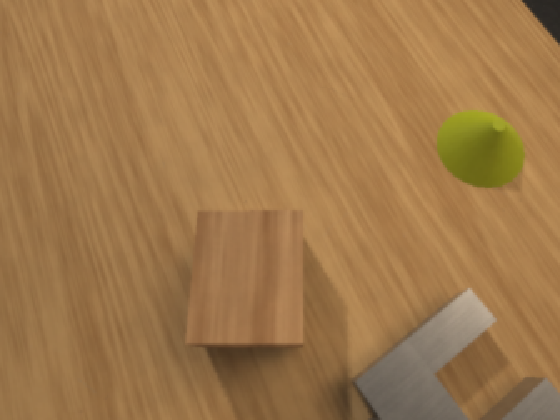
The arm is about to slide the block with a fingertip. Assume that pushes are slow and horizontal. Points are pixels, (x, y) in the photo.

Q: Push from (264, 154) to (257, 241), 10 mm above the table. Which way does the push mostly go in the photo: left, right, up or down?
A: down

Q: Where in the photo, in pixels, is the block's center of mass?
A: (252, 281)

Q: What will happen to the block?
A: It slides along with almost no turn.
